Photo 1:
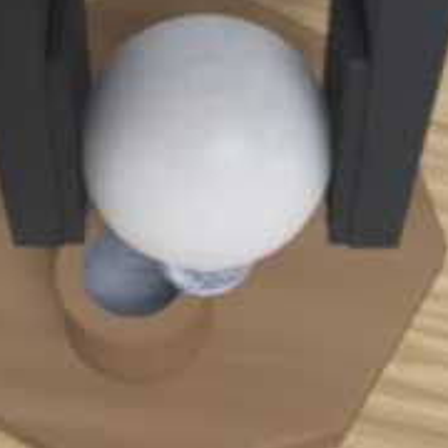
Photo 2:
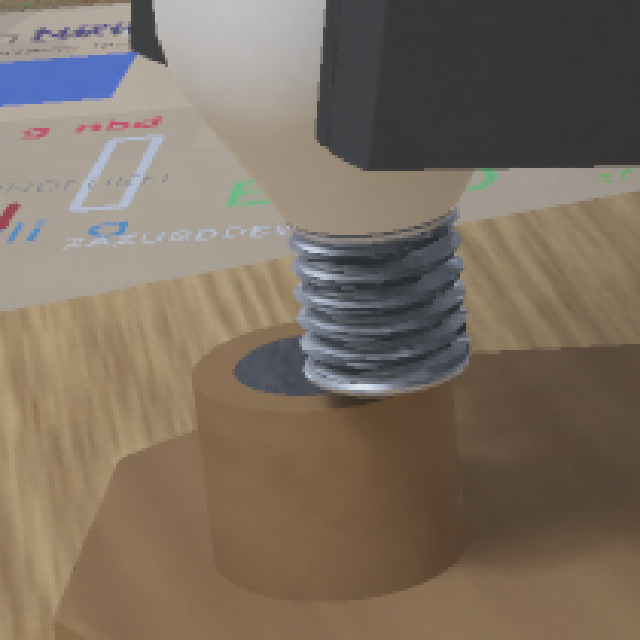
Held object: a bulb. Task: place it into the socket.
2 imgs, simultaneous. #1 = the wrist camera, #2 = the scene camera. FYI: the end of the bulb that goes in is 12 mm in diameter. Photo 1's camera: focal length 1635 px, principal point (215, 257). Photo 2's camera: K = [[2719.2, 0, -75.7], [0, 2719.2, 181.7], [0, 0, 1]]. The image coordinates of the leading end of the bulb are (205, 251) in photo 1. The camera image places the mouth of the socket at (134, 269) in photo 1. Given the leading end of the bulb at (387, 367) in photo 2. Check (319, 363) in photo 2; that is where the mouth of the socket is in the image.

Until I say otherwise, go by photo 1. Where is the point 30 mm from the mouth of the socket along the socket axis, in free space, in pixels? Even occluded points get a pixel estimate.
(122, 152)
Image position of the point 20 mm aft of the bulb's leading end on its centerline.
(206, 175)
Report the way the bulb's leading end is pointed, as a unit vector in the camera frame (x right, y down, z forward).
[-0.01, 0.40, 0.91]
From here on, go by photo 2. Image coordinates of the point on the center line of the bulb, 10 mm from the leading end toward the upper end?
(373, 233)
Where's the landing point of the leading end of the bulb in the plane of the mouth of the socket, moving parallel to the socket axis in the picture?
(390, 393)
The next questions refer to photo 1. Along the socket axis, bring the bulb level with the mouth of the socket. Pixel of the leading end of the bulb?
(205, 257)
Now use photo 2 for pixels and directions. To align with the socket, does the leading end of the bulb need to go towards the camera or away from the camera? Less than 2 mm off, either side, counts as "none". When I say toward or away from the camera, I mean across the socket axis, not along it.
away
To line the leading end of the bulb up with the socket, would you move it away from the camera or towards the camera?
away
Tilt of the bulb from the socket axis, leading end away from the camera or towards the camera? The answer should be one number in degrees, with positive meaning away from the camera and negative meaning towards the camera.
0
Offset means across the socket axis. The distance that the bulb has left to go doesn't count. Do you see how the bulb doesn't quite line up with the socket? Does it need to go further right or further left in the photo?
It needs to go further left.
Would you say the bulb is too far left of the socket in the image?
No
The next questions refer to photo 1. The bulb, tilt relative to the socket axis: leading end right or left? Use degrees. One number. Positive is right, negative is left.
0
